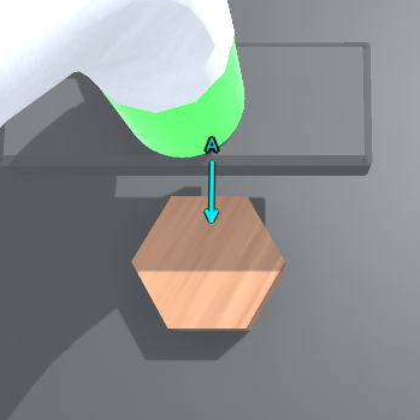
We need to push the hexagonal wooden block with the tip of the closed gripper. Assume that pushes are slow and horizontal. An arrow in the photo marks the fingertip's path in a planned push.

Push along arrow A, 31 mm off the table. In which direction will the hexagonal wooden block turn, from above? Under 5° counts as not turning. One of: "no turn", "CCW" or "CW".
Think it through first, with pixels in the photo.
The push goes from (212, 162) to (211, 220).
In the photo, it goes mostly down.
The center of mass is at (212, 265).
The push's line passes through the center of mass.
Pushing down, through the center of mass, slides it with almost no turn.
Answer: no turn
